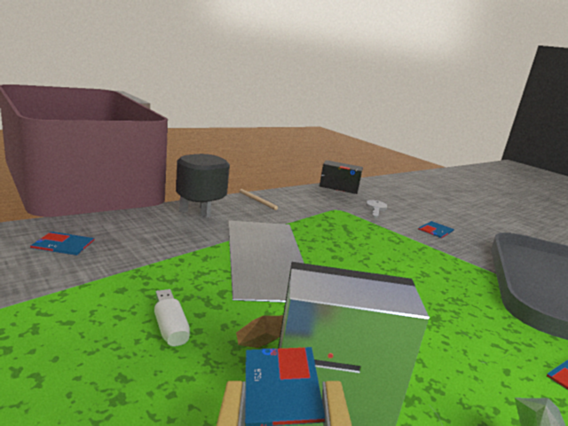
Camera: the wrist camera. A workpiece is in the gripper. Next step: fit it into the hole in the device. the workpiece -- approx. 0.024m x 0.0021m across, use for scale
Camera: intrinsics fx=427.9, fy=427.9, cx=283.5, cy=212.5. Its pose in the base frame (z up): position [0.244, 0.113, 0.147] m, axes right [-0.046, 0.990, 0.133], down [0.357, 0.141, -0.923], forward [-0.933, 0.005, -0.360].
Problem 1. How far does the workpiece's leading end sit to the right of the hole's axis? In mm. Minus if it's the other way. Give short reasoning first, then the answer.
Leading end at [279, 350], hole at [328, 364]
Gap along the axis ≈ 5.1 mm
Pushed straight in, it lands at [279, 341]
Its miss has a component of 48.6 px left
Scale that way ≈ 2.63 px/mm
Offset = 48.6 / 2.63 = 18.5 mm
Answer: -18.5

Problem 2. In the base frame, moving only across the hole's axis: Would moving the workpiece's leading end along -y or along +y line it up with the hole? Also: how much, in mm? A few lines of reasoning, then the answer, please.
Move right ≈ 18.5 mm, along [0.00, 0.99, 0.15]
Move to the far side ≈ 10.4 mm, along [0.00, 0.15, -0.99]
y: 18.5 × 0.99 + 10.4 × 0.15 = 19.9 mm
Answer: +y, 19.9 mm

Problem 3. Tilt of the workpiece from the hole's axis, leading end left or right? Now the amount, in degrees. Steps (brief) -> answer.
Leading end at [279, 350]
30 mm back along its center line: [285, 417]
If it were straight, that would be at [273, 415]
The difference has a component of 11.6 px right
At about 3.31 px/mm, that's 11.6 / 3.31 = 3.5 mm
Its rear end leans asin(3.5 / 30) = 7° that way, so its leading end points left
Answer: Left, 7°

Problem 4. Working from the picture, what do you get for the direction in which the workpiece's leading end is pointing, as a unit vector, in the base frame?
[-0.99, -0.12, 0.01]

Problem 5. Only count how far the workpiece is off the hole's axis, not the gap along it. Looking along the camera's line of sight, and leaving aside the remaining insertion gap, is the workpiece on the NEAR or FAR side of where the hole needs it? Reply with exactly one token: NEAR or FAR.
NEAR

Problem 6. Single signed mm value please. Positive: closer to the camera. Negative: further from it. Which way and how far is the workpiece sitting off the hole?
10.4

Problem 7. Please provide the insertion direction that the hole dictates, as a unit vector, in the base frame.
[-1.00, 0.00, 0.00]

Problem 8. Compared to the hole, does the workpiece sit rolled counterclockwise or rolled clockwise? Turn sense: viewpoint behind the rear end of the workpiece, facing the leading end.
Counterclockwise

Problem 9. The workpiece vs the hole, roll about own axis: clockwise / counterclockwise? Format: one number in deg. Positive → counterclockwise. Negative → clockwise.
8

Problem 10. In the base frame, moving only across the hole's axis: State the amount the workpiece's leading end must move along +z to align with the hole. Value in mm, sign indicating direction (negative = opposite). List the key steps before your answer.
Move right ≈ 18.5 mm, along [0.00, 0.99, 0.15]
Move to the far side ≈ 10.4 mm, along [0.00, 0.15, -0.99]
z: 18.5 × 0.15 + 10.4 × -0.99 = -7.5 mm
Answer: -7.5

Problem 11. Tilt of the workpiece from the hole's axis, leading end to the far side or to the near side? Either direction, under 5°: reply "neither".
neither
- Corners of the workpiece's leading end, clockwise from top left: [246, 349], [311, 346], [311, 351], [246, 354]
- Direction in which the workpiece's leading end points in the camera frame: [-0.07, -0.38, 0.92]
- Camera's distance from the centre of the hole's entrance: 17.5 cm
